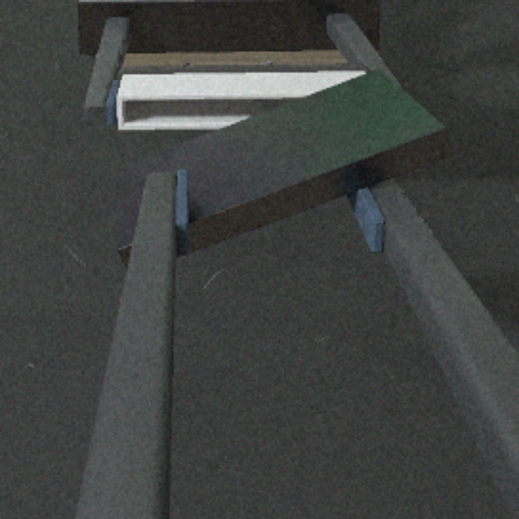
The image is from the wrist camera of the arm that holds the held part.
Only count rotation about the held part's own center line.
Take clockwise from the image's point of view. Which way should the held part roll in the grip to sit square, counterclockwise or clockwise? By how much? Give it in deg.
Clockwise, 20.3°
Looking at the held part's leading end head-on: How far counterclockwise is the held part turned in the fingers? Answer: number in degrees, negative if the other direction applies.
-20.3
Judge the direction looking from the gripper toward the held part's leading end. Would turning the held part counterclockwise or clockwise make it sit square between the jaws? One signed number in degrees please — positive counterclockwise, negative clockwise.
-20.3
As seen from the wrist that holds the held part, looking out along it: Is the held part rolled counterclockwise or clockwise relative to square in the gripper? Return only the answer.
Counterclockwise
